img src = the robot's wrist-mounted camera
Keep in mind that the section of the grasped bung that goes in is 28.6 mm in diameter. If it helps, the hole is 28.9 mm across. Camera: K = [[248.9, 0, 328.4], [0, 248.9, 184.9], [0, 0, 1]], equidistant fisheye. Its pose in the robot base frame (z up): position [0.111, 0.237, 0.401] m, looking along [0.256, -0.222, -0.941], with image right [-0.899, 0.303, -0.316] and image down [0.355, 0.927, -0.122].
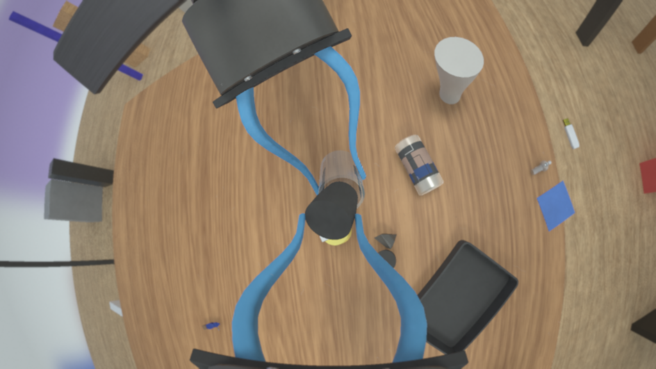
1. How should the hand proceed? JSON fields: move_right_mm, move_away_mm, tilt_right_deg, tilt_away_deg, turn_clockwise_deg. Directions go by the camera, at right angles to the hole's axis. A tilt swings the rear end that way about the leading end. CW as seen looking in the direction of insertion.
{"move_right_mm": 0.0, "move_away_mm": 2.0, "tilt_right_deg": 19, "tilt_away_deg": 1, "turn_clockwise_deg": 0}
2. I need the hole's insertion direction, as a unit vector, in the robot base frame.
[0.02, -0.67, -0.74]
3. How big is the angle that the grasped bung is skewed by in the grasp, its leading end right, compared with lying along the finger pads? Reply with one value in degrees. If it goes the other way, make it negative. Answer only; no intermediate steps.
19
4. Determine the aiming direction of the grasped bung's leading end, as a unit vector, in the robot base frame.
[-0.27, -0.54, -0.80]
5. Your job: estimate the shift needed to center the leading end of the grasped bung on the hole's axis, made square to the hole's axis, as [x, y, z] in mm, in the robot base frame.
[0.8, 1.4, -1.2]
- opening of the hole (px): (341, 195)
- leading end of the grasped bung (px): (341, 196)
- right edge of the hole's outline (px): (361, 193)
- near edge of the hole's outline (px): (340, 177)
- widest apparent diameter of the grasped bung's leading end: 33 px
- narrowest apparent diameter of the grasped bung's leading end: 26 px
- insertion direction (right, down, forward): [0.01, -0.52, 0.85]
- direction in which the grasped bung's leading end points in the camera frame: [0.34, -0.50, 0.80]
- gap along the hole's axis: 4.0 mm
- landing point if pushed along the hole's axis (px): (341, 192)
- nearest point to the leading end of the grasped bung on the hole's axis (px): (341, 198)
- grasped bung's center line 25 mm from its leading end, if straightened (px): (343, 218)
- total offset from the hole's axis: 2.0 mm
